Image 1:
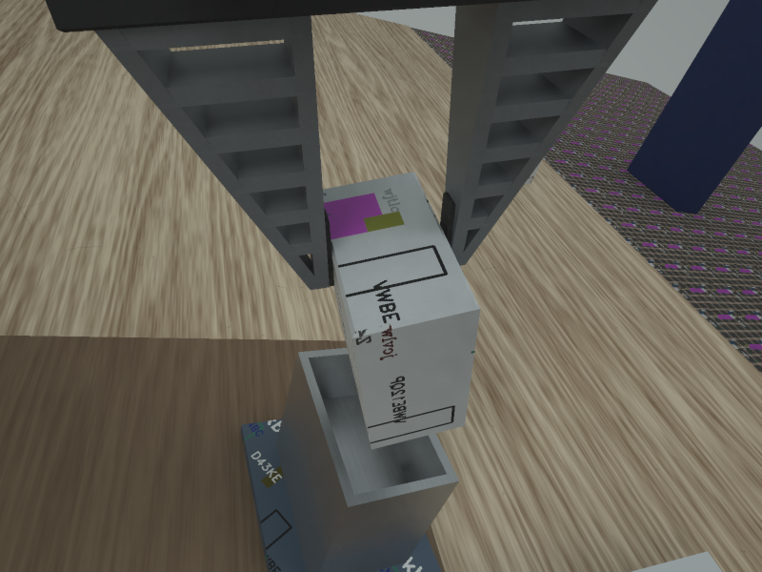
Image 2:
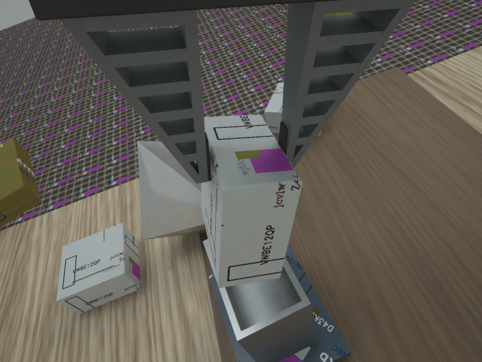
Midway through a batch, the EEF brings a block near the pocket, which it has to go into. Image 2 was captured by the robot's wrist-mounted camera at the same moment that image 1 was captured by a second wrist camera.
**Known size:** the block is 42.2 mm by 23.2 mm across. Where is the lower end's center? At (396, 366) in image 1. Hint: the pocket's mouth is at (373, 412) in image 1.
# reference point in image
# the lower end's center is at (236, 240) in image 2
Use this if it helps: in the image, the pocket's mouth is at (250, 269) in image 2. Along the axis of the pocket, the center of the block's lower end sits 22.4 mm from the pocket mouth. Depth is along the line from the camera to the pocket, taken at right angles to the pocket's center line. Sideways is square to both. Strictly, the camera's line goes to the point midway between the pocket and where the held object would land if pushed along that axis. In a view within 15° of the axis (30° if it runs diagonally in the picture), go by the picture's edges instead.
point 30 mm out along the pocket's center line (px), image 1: (401, 341)
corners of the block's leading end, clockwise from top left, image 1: (342, 317), (414, 301), (460, 425), (373, 447)
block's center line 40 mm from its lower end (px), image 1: (389, 262)
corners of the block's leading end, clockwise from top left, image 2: (203, 209), (249, 204), (277, 277), (219, 287)
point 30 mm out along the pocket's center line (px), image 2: (233, 234)
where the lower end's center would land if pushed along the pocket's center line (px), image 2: (249, 265)
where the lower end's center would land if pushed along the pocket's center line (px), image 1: (375, 417)
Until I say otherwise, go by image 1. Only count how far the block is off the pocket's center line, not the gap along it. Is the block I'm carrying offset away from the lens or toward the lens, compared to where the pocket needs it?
It's offset toward the lens.
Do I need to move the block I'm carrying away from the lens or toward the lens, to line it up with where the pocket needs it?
I need to move it away from the lens.
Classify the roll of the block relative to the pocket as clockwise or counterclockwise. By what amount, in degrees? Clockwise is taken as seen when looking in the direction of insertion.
clockwise, 6°
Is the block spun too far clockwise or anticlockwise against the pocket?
clockwise
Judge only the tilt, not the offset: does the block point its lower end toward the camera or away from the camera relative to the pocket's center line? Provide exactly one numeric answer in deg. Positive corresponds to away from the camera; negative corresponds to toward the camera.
16
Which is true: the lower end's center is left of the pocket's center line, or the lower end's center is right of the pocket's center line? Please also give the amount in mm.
right, 1 mm
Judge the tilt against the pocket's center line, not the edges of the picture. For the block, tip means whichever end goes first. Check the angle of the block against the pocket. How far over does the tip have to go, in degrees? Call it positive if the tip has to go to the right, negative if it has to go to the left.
-14°
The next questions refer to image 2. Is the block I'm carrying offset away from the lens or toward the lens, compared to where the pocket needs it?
It's offset away from the lens.
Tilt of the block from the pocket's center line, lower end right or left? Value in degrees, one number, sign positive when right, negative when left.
-21
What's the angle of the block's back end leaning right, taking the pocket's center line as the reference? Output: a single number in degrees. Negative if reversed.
21
